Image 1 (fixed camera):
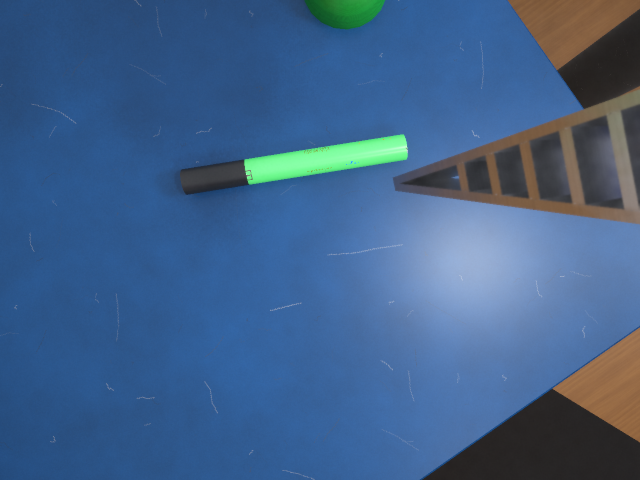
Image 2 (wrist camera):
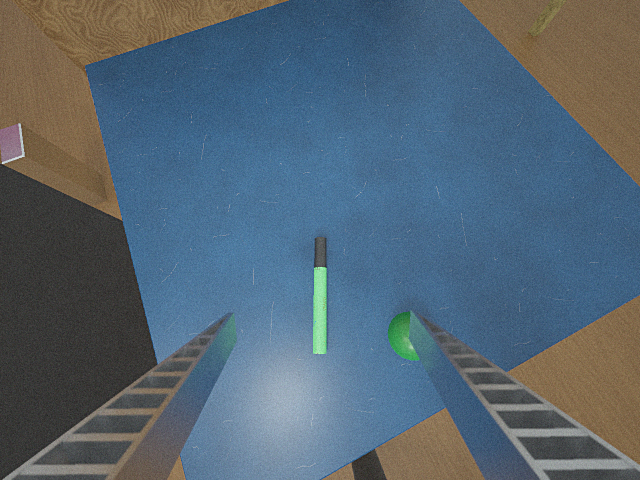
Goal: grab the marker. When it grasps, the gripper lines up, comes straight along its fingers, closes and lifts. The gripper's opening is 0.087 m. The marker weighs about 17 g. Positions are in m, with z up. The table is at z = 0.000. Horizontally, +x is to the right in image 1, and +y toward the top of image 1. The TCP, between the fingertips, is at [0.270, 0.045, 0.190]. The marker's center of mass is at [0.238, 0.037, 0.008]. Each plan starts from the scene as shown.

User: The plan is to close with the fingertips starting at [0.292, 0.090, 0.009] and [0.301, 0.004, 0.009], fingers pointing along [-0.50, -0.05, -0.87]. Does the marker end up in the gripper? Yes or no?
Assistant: Yes

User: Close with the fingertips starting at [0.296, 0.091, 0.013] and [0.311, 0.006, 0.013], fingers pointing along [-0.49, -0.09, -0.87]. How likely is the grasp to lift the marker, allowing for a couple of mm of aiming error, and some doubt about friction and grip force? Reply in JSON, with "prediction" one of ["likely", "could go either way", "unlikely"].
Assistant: {"prediction": "could go either way"}

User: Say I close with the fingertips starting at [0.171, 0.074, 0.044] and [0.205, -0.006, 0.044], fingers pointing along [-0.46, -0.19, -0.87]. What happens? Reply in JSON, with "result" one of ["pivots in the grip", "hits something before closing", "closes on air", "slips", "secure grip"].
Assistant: {"result": "closes on air"}
